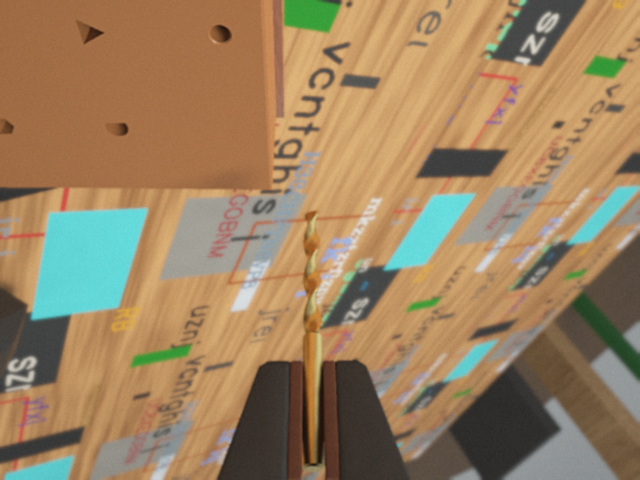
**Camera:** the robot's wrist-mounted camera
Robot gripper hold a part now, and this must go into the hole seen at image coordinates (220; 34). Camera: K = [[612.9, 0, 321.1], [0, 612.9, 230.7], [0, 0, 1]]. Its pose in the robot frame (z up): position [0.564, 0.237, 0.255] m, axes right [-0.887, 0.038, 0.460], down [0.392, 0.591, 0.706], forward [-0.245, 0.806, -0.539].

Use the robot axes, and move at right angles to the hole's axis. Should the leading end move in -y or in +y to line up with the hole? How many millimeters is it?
-y, 30.7 mm
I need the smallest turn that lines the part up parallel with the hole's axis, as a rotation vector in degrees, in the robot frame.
[0, 0, 0]
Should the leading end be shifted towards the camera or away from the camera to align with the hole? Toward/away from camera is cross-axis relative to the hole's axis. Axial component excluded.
towards
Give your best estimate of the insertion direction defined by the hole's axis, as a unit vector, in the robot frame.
[-0.45, 0.04, -0.89]
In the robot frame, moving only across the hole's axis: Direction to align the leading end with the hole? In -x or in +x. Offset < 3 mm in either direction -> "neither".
+x
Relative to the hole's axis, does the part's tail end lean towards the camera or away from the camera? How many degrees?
0.0°
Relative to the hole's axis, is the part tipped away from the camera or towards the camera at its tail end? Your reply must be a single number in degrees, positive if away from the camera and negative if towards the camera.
0.0
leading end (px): (311,213)
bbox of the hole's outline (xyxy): [209, 26, 230, 43]
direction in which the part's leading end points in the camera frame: [-0.01, -0.78, 0.62]
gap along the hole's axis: 18.9 mm
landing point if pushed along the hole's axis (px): (311,149)
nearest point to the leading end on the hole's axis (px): (210,100)
